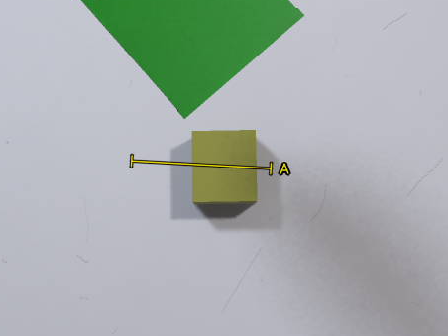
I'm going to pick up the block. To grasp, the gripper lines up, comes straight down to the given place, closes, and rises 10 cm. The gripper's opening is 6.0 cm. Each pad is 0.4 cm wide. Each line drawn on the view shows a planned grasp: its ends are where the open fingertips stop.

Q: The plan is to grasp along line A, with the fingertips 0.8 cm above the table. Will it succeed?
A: Yes
